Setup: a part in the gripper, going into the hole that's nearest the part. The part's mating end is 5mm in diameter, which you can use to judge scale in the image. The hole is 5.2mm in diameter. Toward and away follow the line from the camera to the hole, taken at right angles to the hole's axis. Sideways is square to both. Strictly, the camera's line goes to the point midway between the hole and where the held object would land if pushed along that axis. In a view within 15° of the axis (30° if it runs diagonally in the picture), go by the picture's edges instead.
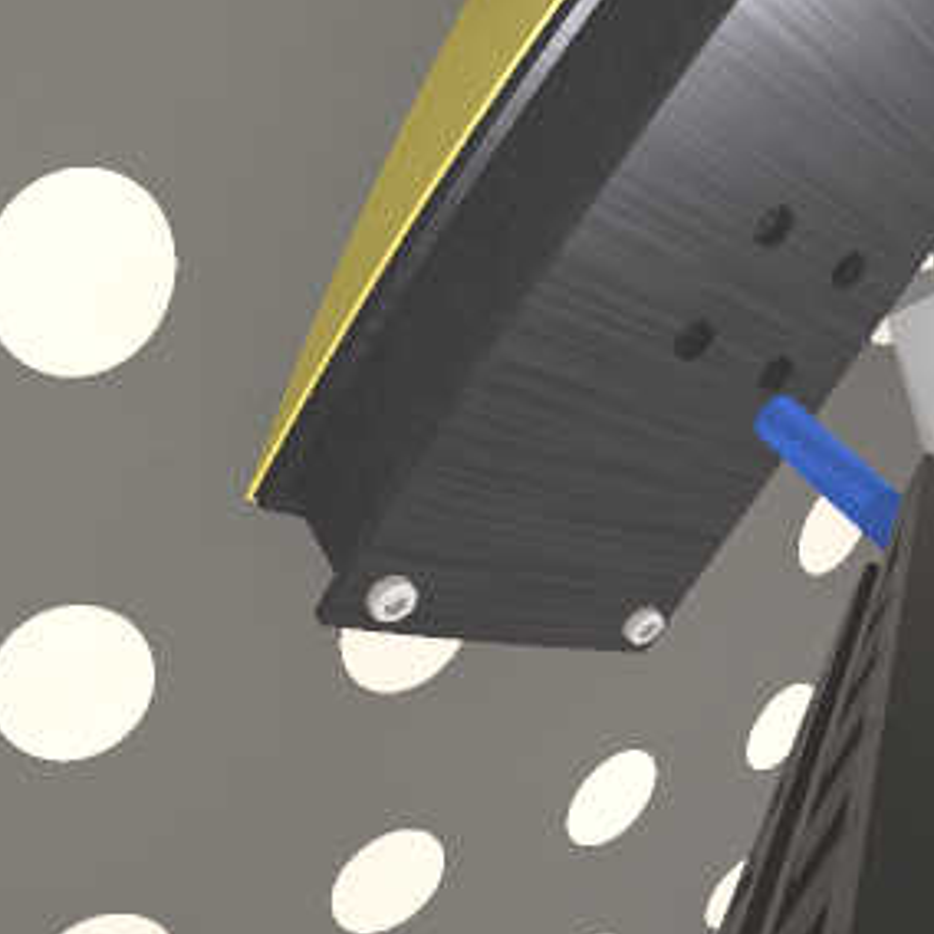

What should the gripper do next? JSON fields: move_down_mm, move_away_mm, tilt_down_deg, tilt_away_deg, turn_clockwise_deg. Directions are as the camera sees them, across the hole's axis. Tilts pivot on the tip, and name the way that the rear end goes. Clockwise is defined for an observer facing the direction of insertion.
{"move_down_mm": 0.0, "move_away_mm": 0.0, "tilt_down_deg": 0, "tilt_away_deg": 0, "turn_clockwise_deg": 0}
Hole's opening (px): [694, 340]
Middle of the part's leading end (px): [773, 414]
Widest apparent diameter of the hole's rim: 50 px
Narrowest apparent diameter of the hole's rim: 31 px
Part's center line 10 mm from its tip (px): [840, 476]
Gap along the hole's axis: 13.3 mm
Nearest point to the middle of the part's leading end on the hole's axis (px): [773, 415]
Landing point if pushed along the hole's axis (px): [694, 340]
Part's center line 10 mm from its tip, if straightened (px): [840, 476]
